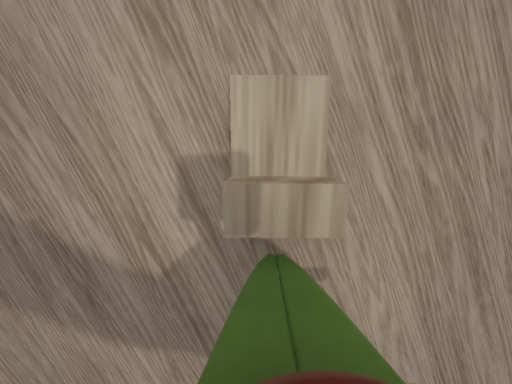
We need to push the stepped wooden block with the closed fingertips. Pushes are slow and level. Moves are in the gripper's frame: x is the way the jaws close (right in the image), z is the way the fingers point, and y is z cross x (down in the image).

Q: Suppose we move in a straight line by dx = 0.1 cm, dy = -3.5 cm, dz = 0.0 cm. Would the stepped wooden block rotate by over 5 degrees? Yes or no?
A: No

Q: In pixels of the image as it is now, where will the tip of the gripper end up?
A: [276, 200]

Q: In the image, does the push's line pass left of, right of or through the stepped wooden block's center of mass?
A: Through it
